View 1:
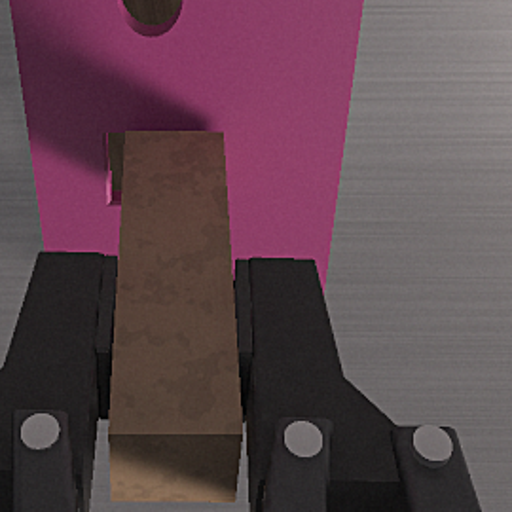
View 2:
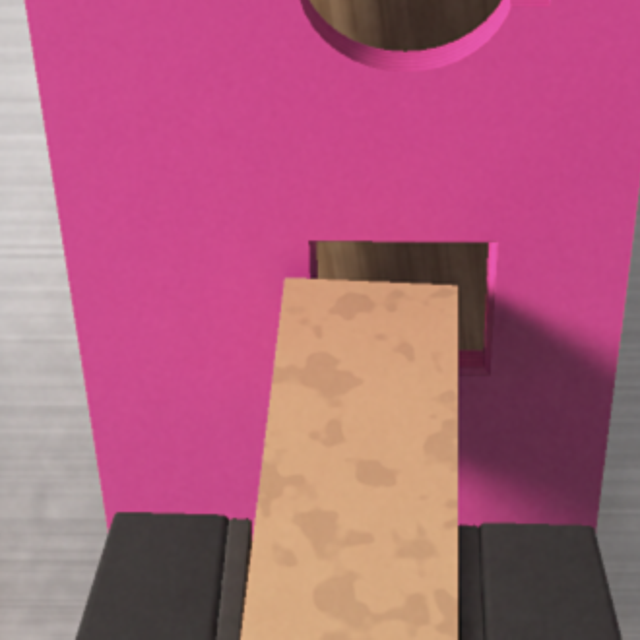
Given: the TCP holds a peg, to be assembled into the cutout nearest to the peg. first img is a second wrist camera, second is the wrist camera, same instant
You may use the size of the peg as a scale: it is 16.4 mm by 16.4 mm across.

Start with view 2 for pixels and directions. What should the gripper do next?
Shift the peg 3.3 mm right and 2.9 mm toward the camera. Then push it straight in.
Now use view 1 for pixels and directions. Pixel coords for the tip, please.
(173, 166)
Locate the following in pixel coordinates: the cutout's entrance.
(155, 170)
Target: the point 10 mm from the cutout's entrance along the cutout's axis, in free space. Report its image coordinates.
(153, 212)
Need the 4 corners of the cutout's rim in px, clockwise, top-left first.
(105, 134), (203, 135), (202, 204), (110, 203)
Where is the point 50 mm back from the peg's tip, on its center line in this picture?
(174, 434)
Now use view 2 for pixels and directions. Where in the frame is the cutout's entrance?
(402, 310)
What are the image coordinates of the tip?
(368, 343)
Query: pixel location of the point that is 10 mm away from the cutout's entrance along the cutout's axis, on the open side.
(402, 383)
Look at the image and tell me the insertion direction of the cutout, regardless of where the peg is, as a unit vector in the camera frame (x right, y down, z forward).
[0.02, -0.62, 0.78]
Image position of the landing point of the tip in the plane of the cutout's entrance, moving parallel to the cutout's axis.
(369, 331)
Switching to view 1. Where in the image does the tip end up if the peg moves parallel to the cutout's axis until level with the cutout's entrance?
(173, 159)
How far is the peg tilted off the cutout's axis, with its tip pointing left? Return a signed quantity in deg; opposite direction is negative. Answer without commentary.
2
